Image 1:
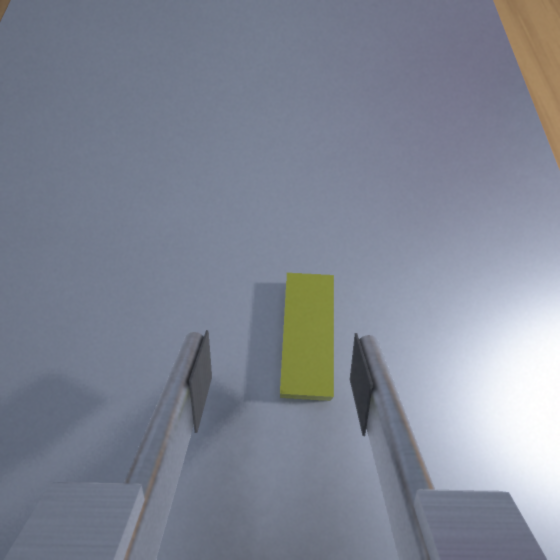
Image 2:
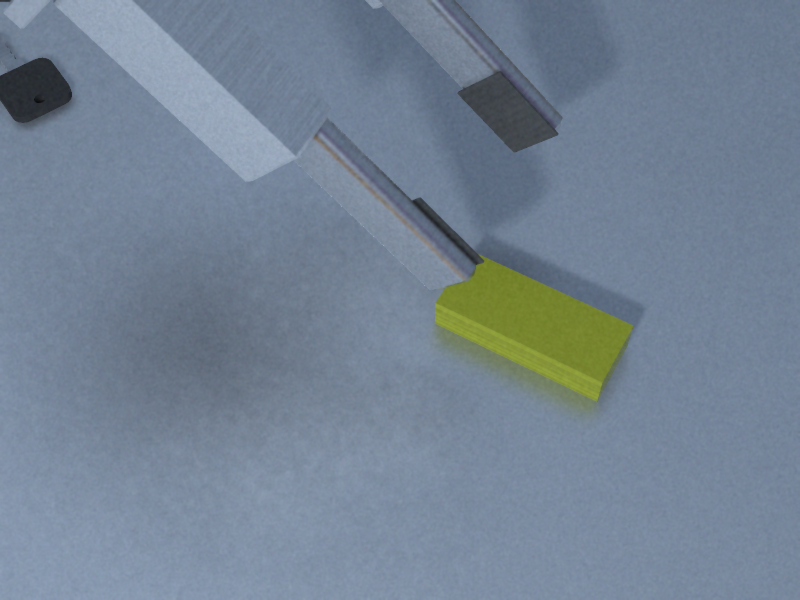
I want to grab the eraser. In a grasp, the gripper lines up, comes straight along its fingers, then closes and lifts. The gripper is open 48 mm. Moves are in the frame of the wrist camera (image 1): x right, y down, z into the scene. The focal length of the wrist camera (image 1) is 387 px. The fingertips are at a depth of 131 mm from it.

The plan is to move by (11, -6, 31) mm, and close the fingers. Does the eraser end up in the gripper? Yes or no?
Yes
